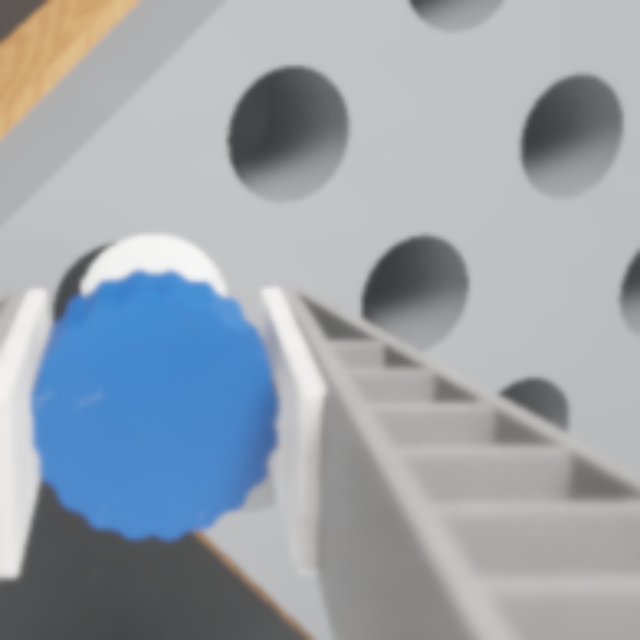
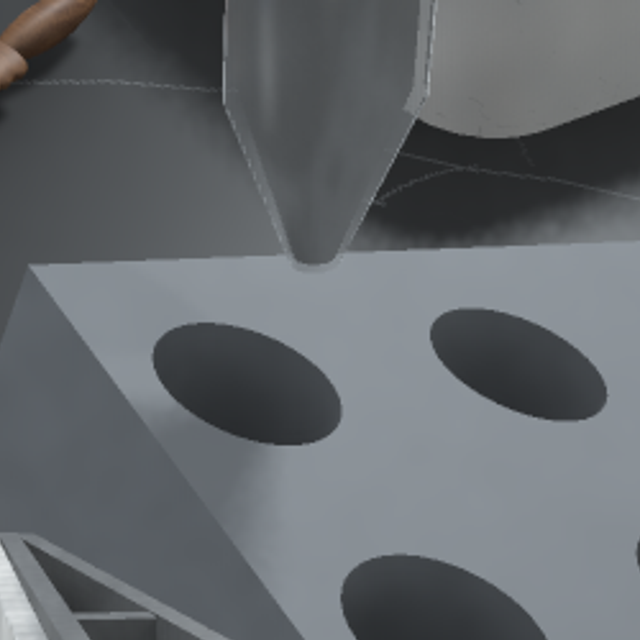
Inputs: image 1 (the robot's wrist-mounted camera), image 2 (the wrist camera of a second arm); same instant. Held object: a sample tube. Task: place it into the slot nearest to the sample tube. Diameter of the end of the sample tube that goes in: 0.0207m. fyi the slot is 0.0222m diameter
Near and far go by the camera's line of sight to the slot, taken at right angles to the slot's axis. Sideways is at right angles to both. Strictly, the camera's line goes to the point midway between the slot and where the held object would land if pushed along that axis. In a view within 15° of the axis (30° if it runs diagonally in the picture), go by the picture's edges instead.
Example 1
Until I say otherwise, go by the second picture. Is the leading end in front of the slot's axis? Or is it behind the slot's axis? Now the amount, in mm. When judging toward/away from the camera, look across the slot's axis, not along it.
Behind, 7.8 mm
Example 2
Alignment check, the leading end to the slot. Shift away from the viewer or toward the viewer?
Toward
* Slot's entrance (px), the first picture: (117, 309)
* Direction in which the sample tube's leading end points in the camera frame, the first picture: [0.01, -0.30, 0.96]
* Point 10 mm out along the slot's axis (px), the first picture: (138, 326)
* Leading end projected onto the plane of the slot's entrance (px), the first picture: (125, 262)
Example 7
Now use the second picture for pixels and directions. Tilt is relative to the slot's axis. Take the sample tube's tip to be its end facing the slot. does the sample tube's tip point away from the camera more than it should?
no
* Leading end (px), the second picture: (314, 263)
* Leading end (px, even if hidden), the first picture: (152, 281)
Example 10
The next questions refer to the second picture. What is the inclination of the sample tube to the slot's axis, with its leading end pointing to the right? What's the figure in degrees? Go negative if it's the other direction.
21
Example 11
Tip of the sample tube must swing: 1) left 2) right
1
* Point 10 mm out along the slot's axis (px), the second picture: (282, 308)
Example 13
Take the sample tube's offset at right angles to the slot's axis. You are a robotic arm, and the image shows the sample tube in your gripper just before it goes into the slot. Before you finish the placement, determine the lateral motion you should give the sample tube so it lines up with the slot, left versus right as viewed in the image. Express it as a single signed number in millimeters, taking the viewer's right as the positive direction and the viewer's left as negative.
-1.0 mm
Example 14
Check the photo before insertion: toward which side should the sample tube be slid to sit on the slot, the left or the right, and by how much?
The left, 1.0 mm
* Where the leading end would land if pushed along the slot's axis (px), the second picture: (270, 353)
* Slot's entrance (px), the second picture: (247, 382)
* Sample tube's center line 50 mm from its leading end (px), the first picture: (153, 373)
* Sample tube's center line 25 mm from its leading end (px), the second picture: (327, 33)
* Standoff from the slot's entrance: 12.2 mm
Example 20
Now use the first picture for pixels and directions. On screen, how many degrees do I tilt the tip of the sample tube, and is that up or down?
3°, up
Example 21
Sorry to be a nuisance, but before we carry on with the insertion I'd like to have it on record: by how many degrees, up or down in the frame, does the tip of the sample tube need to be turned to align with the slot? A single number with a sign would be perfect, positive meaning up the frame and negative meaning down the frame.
+3°
